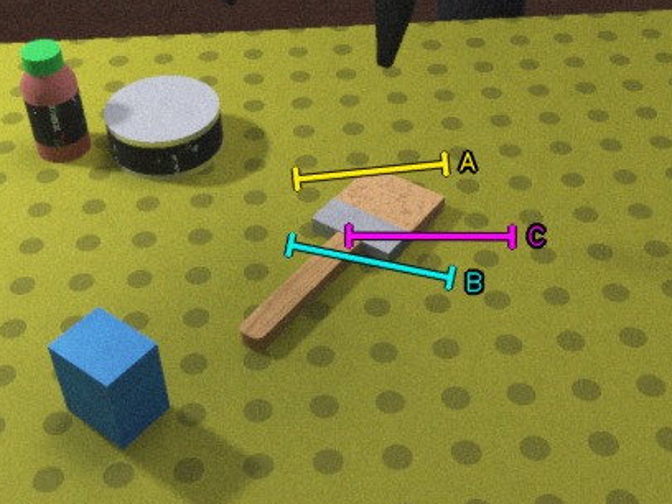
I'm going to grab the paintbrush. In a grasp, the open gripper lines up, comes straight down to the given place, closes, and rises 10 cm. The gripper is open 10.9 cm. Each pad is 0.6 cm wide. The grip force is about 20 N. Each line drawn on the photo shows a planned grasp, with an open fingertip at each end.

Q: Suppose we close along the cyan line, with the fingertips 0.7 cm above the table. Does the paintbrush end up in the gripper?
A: Yes
